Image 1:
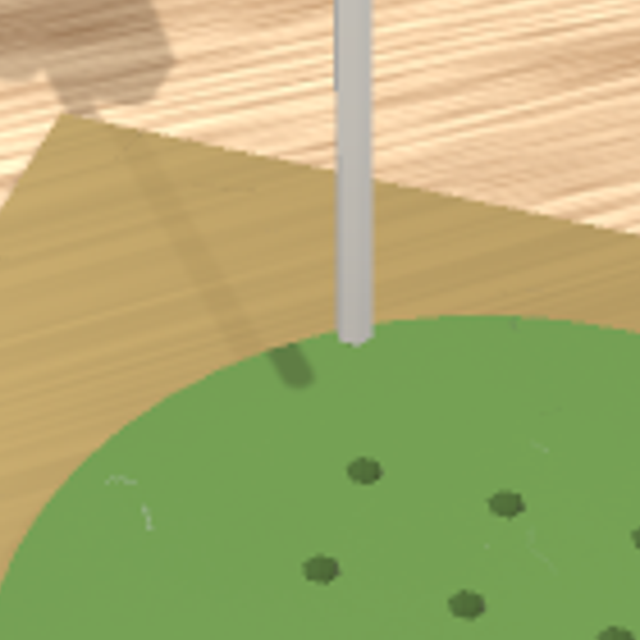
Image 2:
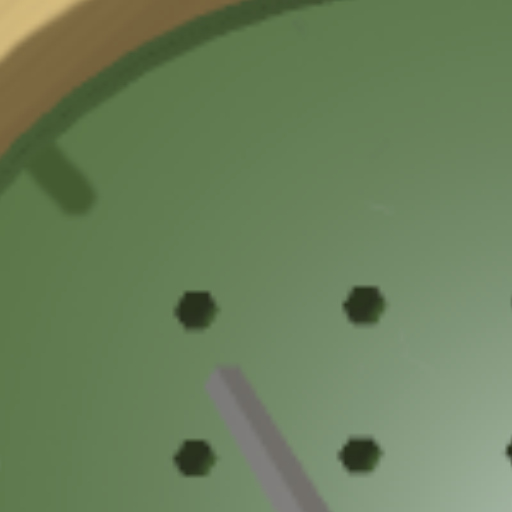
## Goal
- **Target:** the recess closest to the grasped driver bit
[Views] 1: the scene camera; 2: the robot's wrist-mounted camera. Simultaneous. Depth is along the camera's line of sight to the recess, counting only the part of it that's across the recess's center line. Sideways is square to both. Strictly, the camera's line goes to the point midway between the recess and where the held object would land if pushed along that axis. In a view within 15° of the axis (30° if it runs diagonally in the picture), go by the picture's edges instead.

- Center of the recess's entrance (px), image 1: [364, 471]
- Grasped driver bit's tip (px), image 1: [354, 335]
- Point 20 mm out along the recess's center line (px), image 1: [367, 290]
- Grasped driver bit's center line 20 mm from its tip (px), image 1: [353, 135]
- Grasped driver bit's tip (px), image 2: [226, 384]
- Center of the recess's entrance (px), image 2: [196, 310]
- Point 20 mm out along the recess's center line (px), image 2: [261, 414]
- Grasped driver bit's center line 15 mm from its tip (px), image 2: [275, 465]
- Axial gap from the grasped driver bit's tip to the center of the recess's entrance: 15 mm
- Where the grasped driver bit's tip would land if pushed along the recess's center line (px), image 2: [181, 310]
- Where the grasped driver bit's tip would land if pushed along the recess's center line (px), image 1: [352, 467]
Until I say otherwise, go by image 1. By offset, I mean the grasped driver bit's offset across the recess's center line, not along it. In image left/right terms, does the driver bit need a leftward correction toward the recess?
No
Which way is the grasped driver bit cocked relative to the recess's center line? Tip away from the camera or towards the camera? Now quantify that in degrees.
3° towards
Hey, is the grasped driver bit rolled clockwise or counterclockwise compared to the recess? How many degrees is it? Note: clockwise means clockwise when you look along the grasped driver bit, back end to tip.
Unclear from this view: probably between 18° clockwise and 13° counterclockwise. A closer look or another angle would help.
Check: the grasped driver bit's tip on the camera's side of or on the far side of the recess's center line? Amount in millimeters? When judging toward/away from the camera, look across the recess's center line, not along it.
0 mm
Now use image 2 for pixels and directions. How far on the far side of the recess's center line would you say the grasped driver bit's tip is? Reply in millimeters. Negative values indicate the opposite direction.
-1
